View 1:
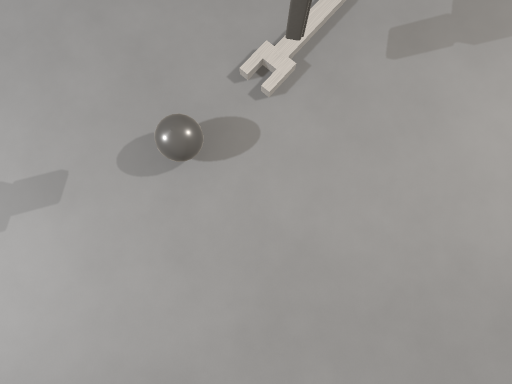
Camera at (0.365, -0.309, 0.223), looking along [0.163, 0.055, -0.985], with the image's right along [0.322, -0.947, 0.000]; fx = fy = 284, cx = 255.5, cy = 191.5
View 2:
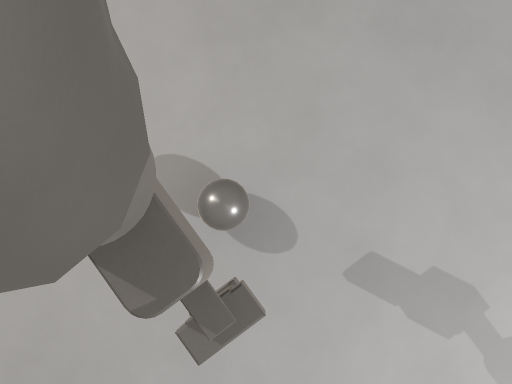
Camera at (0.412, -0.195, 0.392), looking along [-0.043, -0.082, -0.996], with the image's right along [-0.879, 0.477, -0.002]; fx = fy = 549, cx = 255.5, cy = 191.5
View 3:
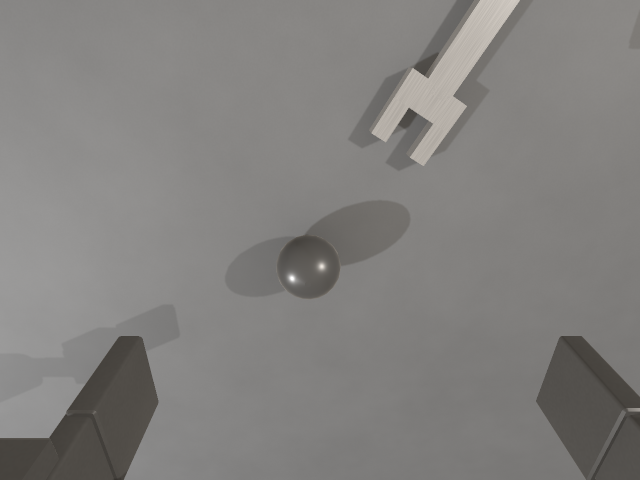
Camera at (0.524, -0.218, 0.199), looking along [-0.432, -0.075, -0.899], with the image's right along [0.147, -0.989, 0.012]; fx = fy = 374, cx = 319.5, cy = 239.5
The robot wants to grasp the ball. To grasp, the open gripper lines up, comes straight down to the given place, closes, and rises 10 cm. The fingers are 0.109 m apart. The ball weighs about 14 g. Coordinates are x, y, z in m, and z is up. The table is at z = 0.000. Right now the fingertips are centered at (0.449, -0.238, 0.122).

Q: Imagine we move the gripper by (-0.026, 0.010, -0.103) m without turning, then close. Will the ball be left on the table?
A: No
